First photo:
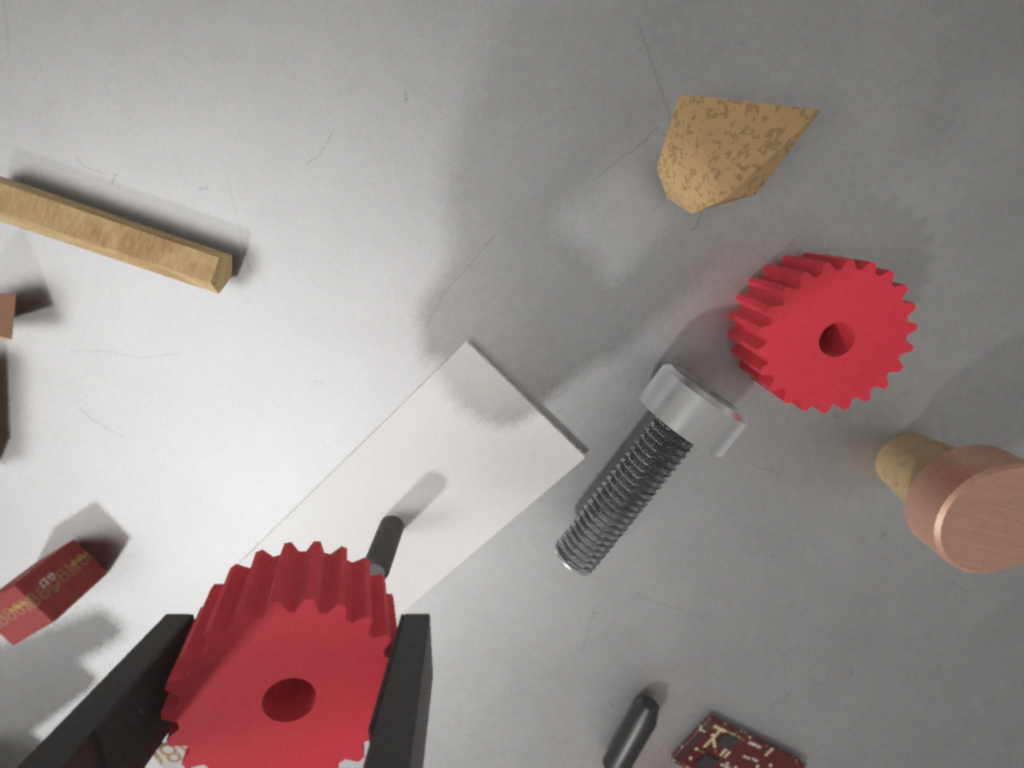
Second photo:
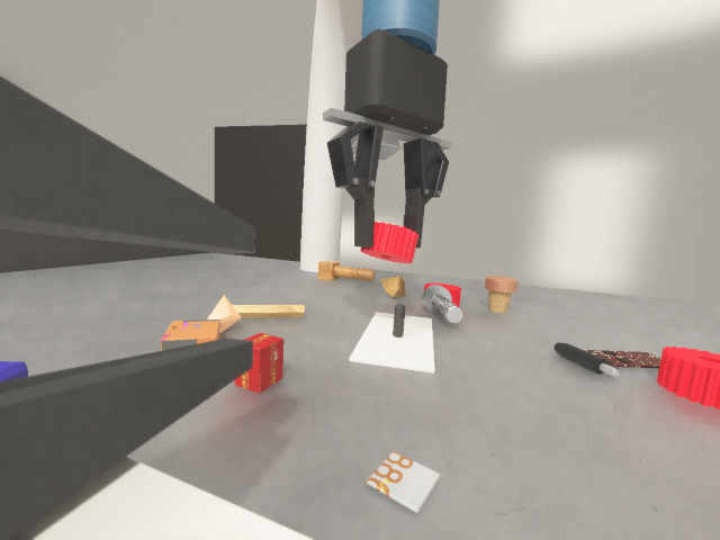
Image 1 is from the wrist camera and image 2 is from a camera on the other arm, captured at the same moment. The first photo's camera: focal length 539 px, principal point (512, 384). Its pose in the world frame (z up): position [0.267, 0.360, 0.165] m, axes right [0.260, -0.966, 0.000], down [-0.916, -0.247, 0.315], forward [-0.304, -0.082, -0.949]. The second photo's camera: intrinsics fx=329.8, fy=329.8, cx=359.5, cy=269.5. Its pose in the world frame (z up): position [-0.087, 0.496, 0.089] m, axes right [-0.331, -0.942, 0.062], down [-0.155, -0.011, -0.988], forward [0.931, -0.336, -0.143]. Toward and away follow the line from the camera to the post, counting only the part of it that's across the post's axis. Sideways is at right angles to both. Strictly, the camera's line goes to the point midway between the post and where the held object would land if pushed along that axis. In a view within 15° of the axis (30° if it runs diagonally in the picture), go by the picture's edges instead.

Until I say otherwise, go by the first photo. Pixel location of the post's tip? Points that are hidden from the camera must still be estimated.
(374, 572)
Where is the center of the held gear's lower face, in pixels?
(300, 626)
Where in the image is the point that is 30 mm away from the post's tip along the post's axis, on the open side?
(346, 647)
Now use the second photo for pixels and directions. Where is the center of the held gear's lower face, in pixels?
(386, 256)
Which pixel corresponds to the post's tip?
(400, 304)
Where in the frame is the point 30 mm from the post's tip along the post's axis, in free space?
(403, 268)
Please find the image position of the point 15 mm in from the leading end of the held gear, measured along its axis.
(390, 239)
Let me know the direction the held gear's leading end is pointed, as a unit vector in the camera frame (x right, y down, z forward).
[-0.23, 0.97, -0.09]
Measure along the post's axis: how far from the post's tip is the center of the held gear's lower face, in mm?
38.2 mm
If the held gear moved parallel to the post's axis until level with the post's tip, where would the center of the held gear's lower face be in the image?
(382, 301)
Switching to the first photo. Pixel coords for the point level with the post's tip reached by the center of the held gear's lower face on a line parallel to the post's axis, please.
(347, 533)
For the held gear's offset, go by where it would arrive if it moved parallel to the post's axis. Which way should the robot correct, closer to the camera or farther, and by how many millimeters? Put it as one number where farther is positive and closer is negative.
+10.0 mm
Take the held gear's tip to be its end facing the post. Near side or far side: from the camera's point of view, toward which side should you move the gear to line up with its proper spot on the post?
Far side
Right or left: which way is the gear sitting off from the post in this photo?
left
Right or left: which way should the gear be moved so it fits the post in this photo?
right
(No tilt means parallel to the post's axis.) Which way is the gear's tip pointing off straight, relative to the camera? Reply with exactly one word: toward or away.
away
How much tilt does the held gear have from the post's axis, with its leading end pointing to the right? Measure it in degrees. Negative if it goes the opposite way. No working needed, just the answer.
-12
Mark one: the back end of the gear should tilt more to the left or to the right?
left
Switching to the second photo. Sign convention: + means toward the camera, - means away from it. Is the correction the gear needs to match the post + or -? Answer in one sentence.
The correction is +.
